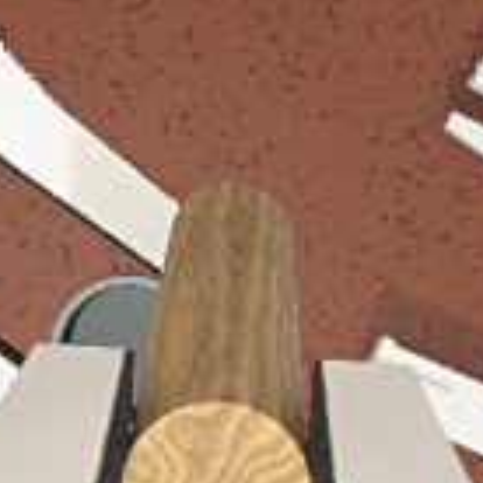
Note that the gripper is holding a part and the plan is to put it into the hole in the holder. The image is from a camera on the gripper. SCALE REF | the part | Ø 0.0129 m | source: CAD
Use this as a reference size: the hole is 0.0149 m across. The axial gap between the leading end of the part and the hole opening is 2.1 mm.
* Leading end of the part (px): (230, 243)
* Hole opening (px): (128, 354)
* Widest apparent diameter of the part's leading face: 124 px
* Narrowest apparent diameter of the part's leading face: 120 px
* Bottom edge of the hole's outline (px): (128, 424)
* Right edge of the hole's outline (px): (199, 354)
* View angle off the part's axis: 13°
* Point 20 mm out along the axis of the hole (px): (126, 361)
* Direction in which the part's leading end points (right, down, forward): [0.03, -0.28, 0.96]
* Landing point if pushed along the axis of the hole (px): (229, 243)

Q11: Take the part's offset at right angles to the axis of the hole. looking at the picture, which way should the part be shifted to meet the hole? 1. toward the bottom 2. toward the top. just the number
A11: 1

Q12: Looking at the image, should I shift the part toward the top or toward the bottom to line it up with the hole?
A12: Shift it toward the bottom of the image.

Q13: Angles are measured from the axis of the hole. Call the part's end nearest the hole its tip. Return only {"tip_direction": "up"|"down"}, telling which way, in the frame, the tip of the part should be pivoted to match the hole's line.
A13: {"tip_direction": "down"}

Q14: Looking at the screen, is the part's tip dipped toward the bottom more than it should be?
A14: No

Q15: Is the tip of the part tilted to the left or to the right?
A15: The tip is tilted to the right.
